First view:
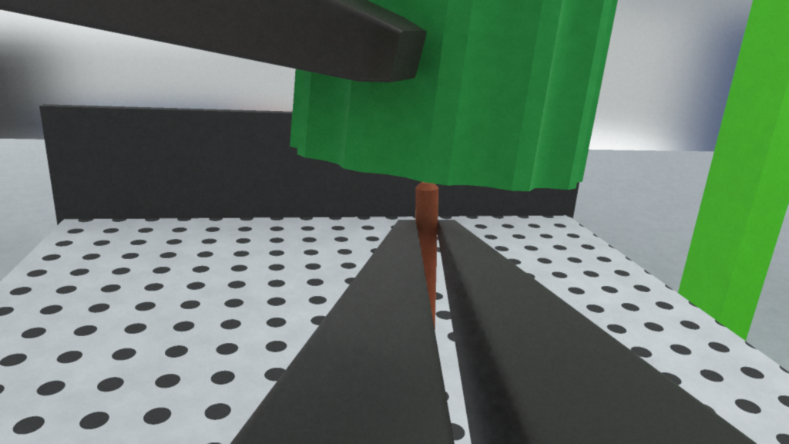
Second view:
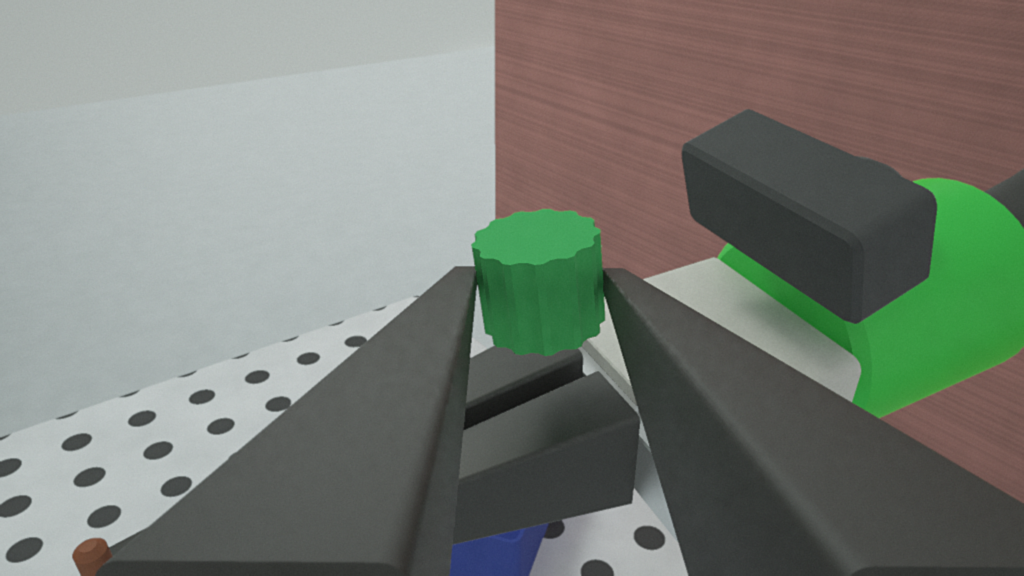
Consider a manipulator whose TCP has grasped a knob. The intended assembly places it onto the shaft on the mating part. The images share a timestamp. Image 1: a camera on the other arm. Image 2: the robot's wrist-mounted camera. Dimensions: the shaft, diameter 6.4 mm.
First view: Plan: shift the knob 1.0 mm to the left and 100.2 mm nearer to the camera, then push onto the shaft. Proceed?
No. That move goes the wrong way. Swing the knob's tail end 6° to the left and 5° nearer to the camera, pivoting on its leading end. Move the knob 1.0 mm to the left and 100.2 mm further from the camera. Then push it straight on.
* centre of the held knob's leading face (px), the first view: [434, 160]
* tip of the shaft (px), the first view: [427, 182]
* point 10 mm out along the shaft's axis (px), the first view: [427, 147]
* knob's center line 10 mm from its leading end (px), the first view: [448, 53]
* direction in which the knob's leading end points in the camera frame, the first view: [-0.11, 0.97, 0.23]
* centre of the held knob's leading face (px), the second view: [544, 321]
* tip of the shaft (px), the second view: [87, 545]
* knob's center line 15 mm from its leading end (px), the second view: [538, 262]
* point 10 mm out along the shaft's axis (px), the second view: [72, 511]
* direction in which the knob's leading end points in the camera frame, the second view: [0.11, 0.87, 0.48]
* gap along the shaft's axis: 28.4 mm
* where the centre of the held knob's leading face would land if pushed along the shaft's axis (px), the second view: [539, 415]
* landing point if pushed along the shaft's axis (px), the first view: [429, 409]
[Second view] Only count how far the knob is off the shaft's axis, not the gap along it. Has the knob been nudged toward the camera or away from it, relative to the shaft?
Away from it
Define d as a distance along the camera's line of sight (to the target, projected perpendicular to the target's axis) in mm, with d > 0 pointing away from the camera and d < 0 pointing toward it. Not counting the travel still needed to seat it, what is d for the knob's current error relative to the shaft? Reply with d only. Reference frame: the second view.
9.9
